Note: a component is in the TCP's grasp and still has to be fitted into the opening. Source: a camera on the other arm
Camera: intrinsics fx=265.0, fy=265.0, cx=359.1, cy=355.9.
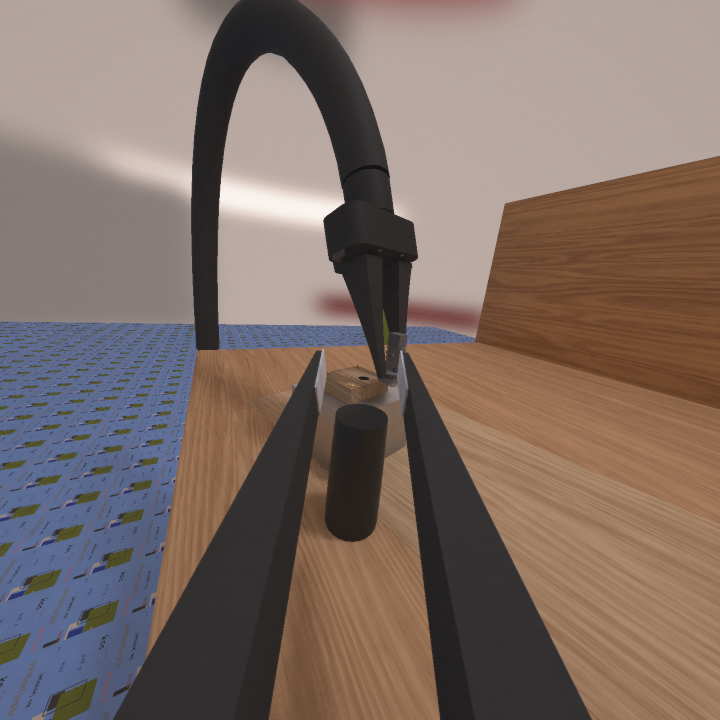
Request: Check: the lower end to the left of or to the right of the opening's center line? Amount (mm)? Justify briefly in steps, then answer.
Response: Lower end at (391, 385), opening at (363, 378)
Gap along the axis ≈ 0.2 mm
Pushed straight in, it lands at (391, 385)
Its miss has a component of 28.1 px to the right
Scale that way ≈ 0.95 px/mm
Offset = 28.1 / 0.95 = 29.6 mm
So: 29.6 mm right

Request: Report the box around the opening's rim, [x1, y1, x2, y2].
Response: [358, 376, 369, 380]

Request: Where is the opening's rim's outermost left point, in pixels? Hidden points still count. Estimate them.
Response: (358, 377)

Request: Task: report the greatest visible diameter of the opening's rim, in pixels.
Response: 11

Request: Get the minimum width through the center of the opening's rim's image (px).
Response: 4
